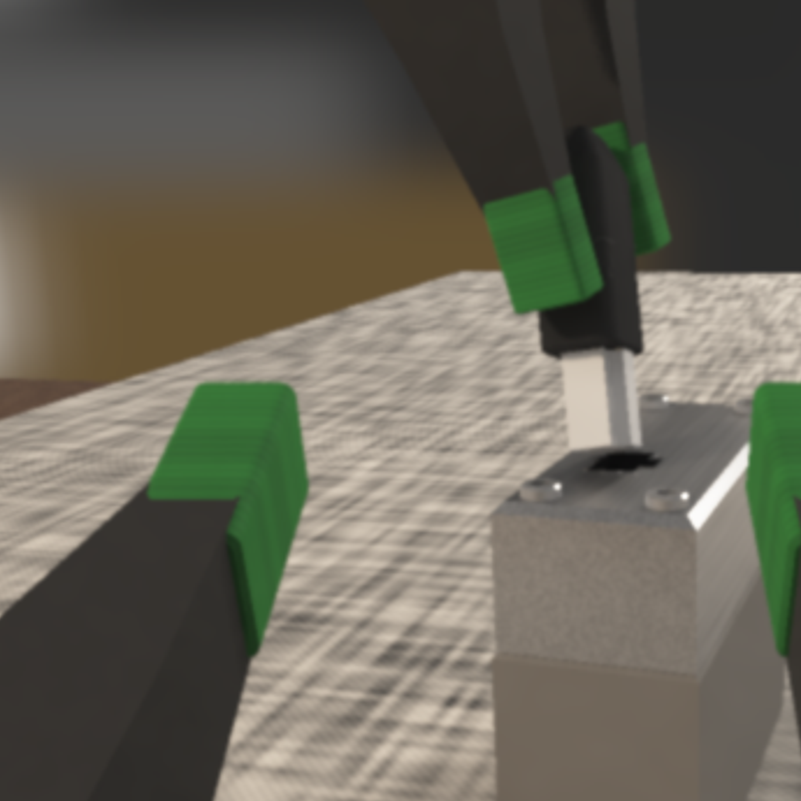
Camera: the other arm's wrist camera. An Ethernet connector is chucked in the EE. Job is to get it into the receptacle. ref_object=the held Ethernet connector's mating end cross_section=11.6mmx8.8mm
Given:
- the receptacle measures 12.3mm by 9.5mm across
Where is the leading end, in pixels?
(602, 450)
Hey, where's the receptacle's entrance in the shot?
(621, 461)
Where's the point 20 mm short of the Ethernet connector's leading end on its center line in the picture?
(591, 322)
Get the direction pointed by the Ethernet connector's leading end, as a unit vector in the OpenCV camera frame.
[0.09, 0.99, -0.09]
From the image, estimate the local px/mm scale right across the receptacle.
6.4
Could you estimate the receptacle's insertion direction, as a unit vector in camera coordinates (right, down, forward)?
[0.02, 0.97, 0.24]
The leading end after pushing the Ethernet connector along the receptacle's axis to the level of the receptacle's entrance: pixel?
(603, 464)
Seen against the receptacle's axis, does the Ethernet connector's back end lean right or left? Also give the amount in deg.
4.4 degrees left
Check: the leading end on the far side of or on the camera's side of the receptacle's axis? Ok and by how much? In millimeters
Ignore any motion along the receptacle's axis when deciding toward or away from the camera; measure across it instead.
2 mm to the camera's side
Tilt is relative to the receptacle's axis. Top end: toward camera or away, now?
away
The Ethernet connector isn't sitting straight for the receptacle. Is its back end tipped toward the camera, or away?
Away
